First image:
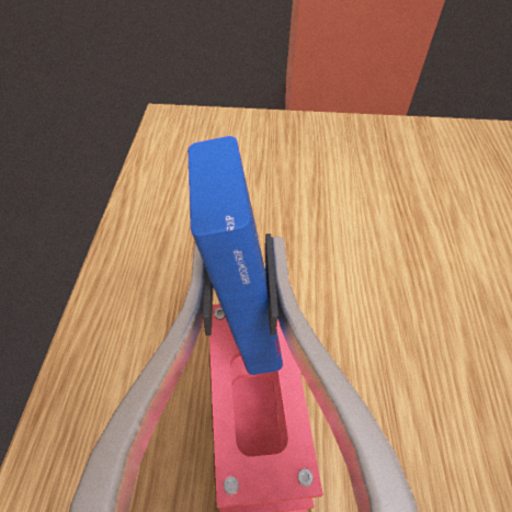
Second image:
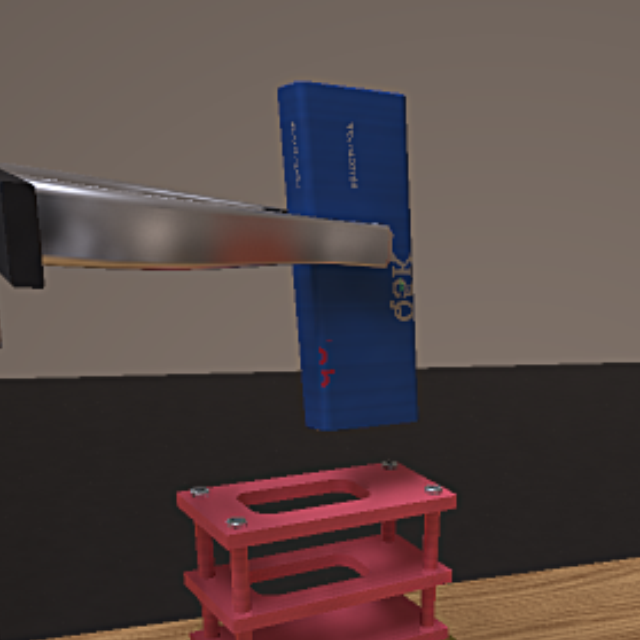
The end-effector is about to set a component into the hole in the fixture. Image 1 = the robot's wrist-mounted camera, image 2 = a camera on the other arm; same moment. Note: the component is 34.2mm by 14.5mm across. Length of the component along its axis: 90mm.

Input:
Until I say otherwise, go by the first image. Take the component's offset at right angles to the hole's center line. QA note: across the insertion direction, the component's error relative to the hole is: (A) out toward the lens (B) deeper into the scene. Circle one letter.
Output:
B

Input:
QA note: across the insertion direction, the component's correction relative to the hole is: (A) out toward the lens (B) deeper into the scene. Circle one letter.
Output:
A

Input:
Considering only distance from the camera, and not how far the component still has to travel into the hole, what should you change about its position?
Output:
Move it closer to the camera

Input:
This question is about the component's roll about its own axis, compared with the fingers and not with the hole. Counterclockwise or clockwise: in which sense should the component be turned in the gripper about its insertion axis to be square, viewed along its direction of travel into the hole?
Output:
Clockwise

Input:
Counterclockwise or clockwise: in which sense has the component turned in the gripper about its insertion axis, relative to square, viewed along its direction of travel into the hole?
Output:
Counterclockwise

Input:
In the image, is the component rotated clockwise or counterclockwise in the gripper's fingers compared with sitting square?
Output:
counterclockwise

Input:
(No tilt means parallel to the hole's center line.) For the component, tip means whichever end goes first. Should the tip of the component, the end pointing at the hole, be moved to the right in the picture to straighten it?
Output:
No
